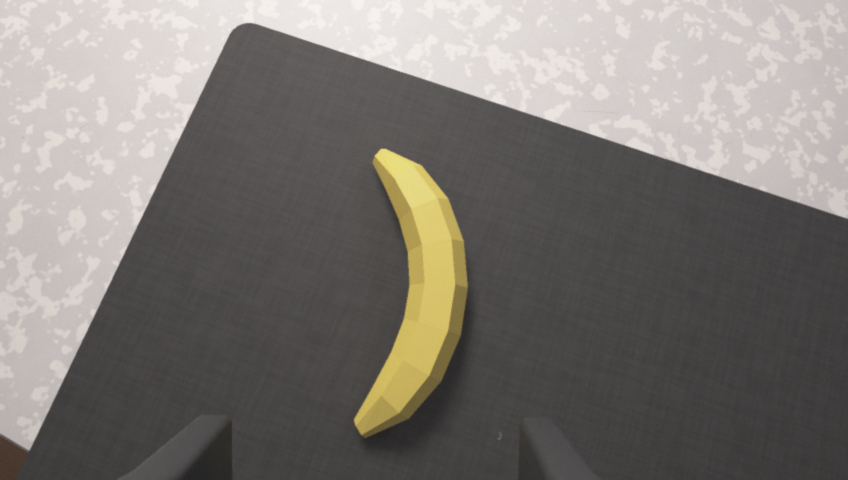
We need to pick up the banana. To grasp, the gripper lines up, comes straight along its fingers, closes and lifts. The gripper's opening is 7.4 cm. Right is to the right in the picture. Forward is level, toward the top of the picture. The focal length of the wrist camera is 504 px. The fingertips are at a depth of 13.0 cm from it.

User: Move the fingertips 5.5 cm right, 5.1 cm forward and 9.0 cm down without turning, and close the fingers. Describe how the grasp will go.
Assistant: A finger hits the banana on the way in.

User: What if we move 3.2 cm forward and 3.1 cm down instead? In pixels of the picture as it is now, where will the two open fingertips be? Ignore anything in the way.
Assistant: (273, 333) and (496, 335)

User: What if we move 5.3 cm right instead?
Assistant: (437, 458) and (720, 460)
